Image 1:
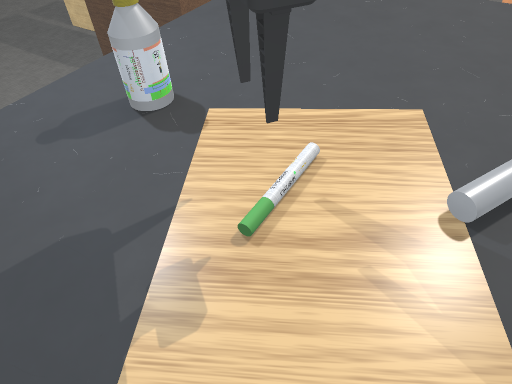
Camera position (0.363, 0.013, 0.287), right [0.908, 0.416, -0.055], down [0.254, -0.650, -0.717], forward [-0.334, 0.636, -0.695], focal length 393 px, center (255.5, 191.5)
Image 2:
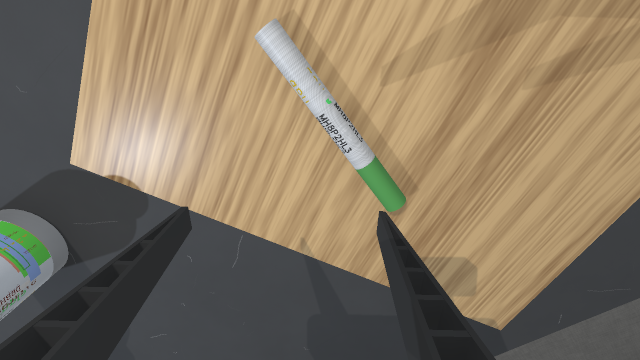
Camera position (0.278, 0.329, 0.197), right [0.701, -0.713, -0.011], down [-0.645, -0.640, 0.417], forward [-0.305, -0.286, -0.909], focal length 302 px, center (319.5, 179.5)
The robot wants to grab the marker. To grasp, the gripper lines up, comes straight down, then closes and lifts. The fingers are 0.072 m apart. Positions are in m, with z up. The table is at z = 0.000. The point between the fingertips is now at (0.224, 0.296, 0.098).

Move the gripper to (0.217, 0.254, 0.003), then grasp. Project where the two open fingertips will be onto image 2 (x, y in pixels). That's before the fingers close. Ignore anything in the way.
(287, 188) and (387, 190)

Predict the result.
A finger hits the marker on the way in.

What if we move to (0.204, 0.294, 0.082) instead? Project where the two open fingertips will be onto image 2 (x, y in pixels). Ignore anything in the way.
(184, 227) and (342, 231)

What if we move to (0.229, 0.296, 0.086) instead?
(209, 194) and (382, 198)
